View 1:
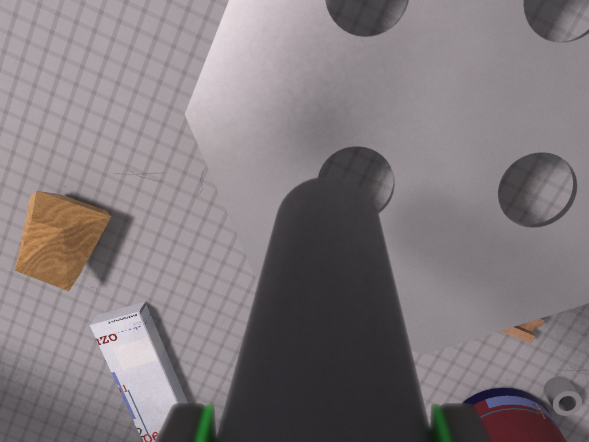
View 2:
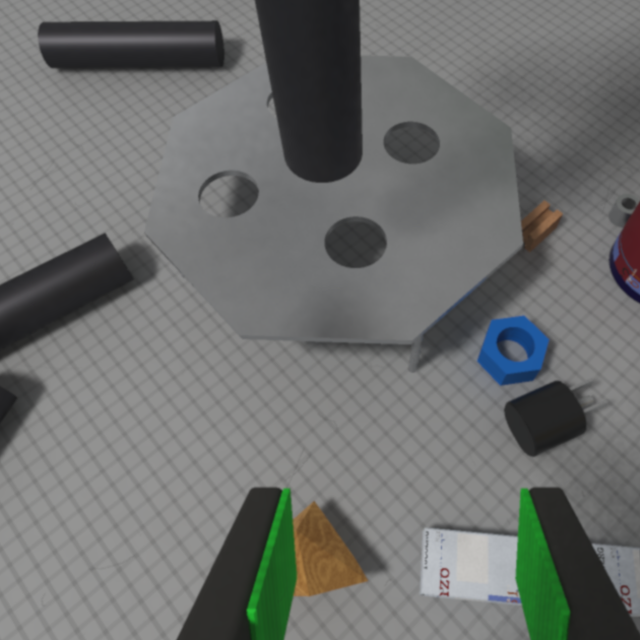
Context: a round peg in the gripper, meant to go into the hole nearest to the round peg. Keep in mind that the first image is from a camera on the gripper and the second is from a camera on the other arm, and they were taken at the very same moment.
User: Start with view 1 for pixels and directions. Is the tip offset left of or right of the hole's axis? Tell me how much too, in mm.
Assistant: Left, 13.0 mm
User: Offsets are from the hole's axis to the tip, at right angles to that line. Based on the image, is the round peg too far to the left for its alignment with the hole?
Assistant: Yes
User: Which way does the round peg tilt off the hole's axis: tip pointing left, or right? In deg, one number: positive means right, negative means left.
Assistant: 1
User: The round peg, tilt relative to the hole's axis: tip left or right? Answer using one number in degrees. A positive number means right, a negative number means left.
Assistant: 1
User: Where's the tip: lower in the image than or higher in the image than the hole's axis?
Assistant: Higher
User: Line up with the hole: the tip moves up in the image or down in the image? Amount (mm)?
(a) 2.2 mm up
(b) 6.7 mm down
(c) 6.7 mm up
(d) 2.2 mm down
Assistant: b
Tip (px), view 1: [327, 227]
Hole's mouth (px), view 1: [355, 184]
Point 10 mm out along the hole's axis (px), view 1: [357, 191]
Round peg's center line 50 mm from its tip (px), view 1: [326, 302]
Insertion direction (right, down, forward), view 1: [0.03, -0.31, 0.95]
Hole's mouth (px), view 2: [355, 241]
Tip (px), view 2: [323, 151]
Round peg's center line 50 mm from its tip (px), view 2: [312, 42]
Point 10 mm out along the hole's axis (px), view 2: [355, 230]
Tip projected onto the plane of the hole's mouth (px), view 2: [332, 257]
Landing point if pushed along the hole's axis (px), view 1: [323, 168]
